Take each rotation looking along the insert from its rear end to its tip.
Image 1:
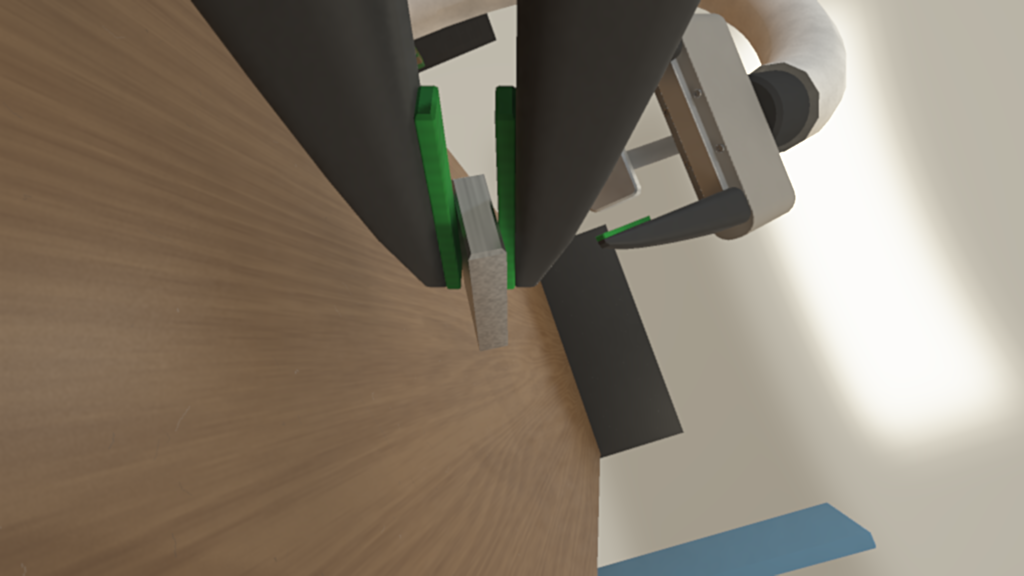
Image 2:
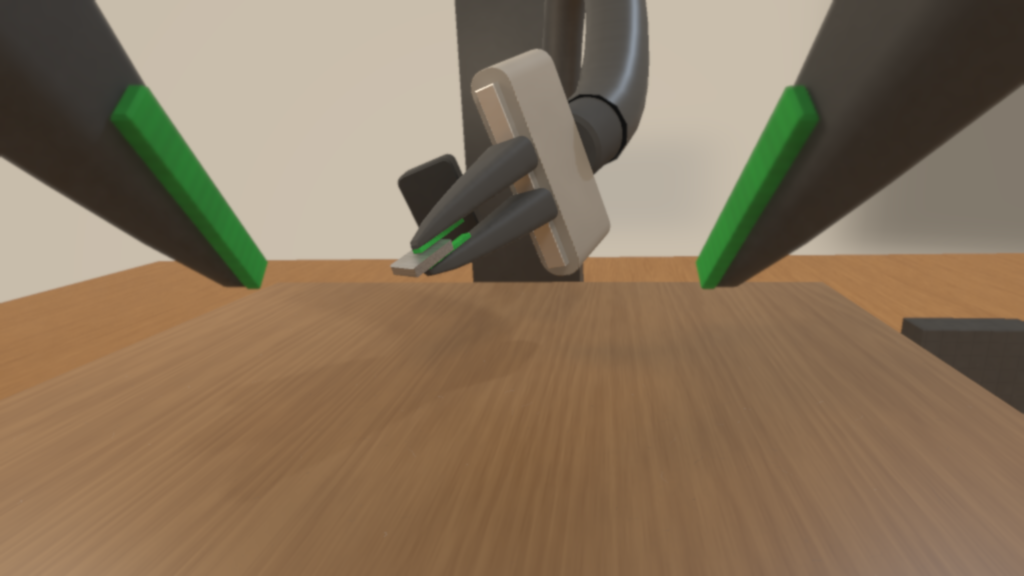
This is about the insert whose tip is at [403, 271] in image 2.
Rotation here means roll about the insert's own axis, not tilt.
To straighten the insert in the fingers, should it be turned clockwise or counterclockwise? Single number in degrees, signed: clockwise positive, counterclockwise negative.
13.4
